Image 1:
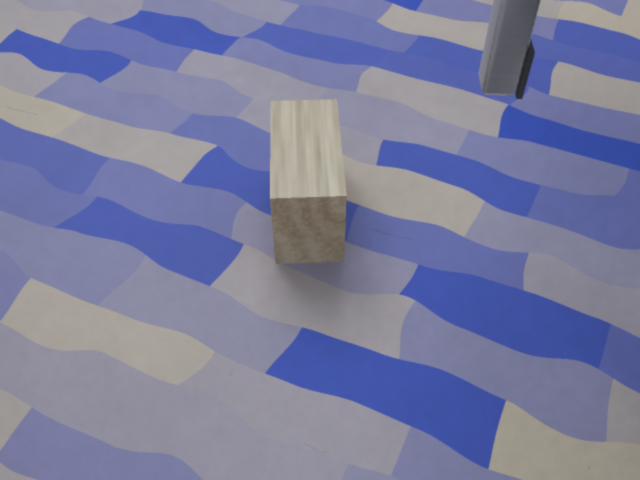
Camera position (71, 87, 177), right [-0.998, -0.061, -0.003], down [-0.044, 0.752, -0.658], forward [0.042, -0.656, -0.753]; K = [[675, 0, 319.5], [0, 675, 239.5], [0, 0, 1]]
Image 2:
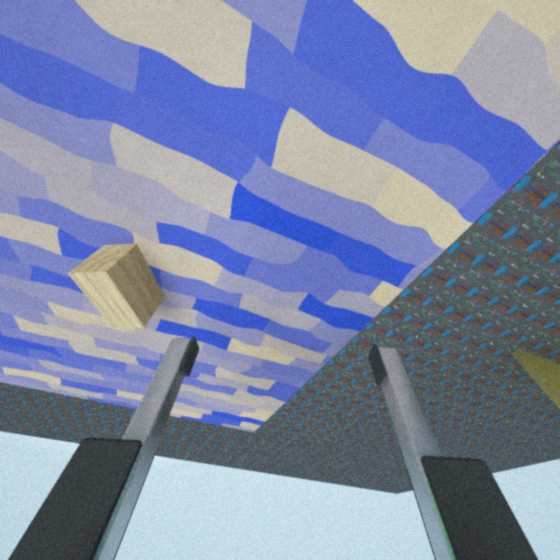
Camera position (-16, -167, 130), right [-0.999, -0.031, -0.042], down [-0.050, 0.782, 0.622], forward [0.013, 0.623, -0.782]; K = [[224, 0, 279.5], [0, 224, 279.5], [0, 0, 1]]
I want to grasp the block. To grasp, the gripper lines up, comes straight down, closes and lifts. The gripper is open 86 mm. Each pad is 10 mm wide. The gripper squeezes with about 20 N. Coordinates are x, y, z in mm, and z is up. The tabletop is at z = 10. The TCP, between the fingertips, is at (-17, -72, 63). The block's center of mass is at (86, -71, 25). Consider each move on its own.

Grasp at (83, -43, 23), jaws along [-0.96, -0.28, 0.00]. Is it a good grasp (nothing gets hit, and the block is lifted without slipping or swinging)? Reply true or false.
false

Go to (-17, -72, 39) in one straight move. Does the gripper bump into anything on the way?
No

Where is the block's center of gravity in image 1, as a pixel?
(306, 180)

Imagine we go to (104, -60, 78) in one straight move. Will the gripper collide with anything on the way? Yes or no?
No

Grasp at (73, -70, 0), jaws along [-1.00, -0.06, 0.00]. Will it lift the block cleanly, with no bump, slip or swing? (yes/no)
no

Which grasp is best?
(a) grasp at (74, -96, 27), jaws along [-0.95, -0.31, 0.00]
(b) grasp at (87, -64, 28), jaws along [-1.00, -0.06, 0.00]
(b)

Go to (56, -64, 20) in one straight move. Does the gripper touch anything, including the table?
Yes

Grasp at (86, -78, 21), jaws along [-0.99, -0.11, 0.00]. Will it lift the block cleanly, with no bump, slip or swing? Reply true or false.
true

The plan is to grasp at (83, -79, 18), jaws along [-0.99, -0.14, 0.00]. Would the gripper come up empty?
No

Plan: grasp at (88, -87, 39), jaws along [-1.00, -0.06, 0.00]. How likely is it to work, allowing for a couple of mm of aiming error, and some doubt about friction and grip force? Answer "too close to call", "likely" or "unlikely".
too close to call

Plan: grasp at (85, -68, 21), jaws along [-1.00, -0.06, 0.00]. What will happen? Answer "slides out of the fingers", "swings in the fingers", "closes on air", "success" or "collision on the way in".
success

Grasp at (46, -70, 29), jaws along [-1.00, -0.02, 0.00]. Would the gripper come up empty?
Yes.

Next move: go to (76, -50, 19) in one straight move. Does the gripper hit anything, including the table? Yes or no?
Yes

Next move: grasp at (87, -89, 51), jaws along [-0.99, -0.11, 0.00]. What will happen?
The fingers miss it, and close on air.
